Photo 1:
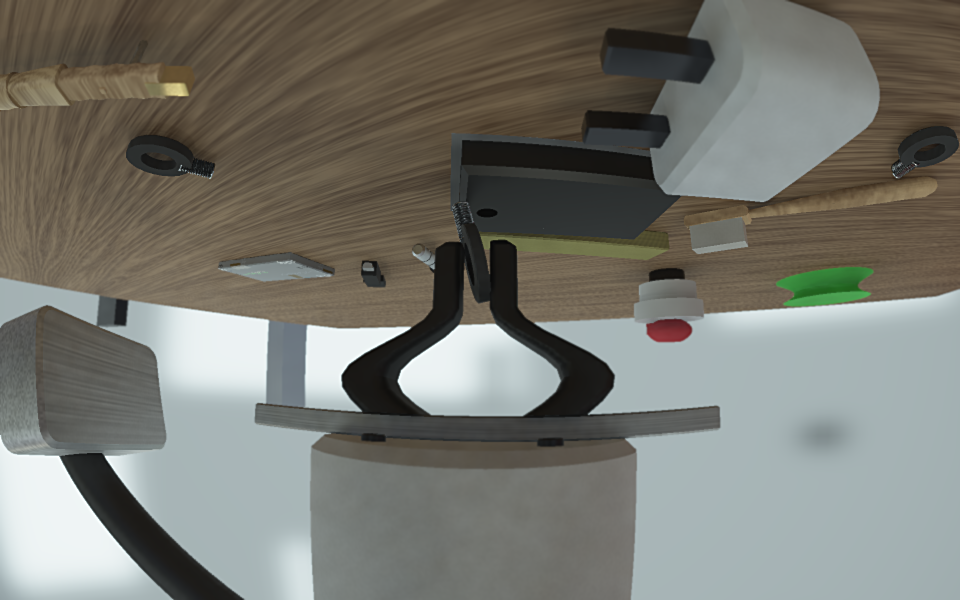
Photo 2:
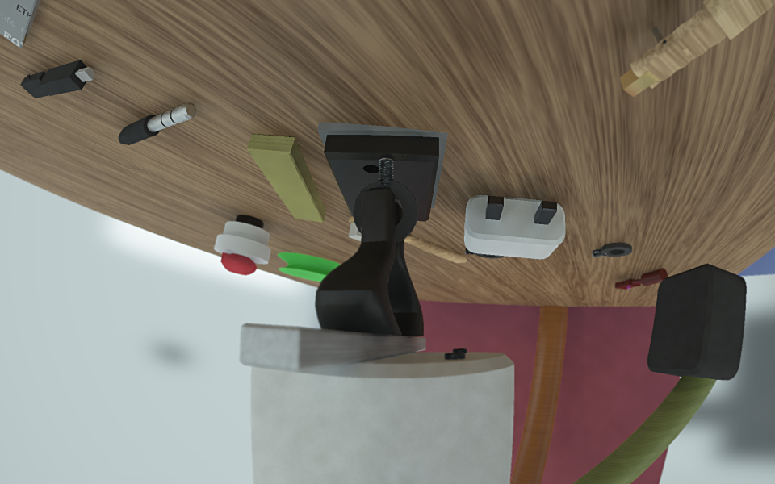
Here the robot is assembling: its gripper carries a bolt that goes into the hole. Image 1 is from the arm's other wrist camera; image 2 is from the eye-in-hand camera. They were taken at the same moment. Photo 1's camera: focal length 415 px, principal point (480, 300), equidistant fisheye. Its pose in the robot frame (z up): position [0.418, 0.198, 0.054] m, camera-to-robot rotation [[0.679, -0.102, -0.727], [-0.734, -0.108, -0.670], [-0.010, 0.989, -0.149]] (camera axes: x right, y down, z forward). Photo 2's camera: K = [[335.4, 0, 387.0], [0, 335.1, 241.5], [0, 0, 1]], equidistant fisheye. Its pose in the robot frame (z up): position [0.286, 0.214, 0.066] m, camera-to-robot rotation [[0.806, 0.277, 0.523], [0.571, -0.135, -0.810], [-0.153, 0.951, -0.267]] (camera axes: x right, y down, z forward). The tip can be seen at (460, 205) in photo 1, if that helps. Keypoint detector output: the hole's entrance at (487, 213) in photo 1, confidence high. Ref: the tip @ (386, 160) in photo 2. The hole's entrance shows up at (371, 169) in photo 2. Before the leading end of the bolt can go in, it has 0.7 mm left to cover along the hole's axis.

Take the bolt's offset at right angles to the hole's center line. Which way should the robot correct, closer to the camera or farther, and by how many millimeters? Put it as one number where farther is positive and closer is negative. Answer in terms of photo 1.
+6 mm
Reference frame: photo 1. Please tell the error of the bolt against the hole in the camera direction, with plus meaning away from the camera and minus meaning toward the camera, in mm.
-6 mm
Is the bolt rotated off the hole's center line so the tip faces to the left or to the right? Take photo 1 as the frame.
left
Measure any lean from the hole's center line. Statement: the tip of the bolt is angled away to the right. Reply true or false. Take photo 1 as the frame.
false
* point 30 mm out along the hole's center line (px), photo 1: (487, 314)
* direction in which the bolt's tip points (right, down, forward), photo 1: [-0.24, -0.94, 0.25]
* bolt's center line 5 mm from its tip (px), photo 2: (386, 174)
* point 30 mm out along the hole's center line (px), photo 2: (363, 251)
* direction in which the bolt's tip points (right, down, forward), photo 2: [0.01, -1.00, 0.04]
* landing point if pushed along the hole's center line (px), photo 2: (386, 158)
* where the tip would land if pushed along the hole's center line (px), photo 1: (460, 203)
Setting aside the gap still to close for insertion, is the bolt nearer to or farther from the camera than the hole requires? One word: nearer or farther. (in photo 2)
nearer
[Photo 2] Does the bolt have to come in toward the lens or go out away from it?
out
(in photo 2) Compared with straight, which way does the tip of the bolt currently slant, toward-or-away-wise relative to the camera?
Toward the camera
